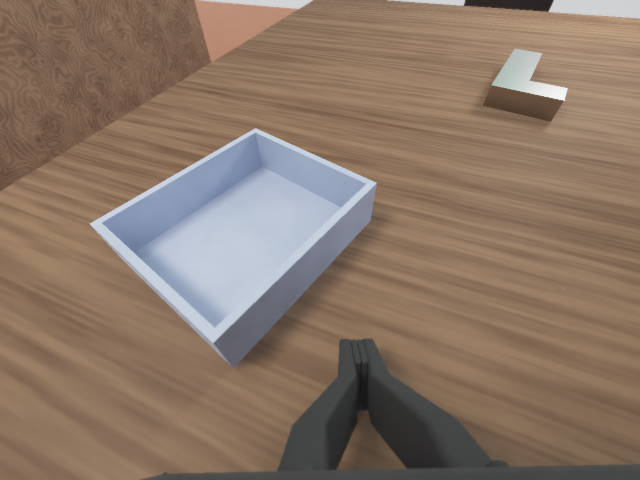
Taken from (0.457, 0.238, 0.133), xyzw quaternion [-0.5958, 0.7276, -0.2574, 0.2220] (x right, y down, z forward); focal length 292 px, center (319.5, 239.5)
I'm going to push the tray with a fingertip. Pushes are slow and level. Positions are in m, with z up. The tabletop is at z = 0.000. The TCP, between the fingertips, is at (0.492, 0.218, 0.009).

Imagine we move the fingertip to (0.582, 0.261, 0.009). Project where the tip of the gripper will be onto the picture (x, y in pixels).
(245, 221)

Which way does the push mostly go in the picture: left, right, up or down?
up

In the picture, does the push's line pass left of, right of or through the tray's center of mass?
Through it

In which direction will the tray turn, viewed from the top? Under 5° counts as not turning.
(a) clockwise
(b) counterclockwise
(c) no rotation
c

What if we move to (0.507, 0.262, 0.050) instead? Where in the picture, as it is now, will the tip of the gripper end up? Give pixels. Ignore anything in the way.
(222, 301)

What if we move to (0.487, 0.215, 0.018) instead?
(370, 364)
